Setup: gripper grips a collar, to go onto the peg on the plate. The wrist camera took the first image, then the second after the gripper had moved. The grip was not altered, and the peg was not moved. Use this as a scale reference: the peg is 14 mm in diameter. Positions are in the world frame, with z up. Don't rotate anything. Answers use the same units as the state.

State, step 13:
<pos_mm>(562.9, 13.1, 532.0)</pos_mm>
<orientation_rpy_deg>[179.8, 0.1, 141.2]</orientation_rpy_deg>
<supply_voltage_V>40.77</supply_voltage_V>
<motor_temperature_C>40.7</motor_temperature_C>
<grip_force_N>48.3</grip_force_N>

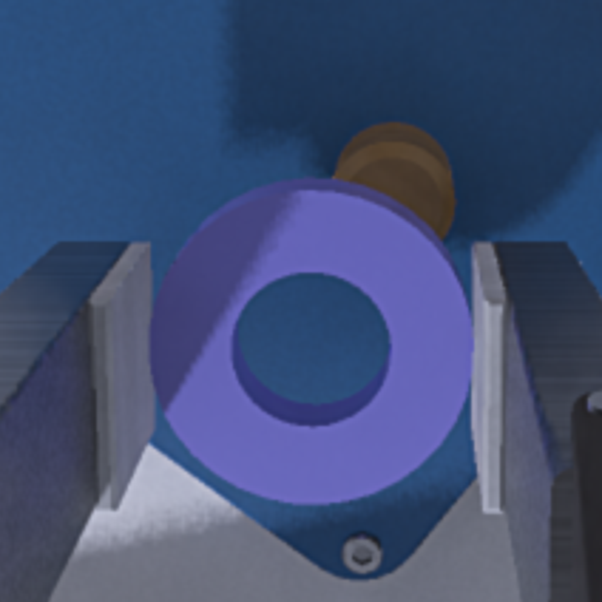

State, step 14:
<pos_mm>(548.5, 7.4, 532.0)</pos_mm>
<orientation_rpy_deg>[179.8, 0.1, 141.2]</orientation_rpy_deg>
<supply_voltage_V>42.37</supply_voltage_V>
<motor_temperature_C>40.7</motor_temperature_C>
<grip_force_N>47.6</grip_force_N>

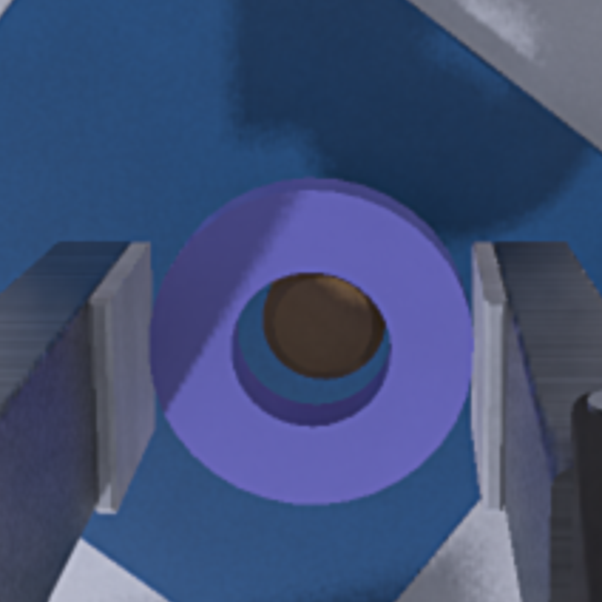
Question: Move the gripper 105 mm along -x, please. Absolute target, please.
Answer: (443.5, 7.4, 532.0)
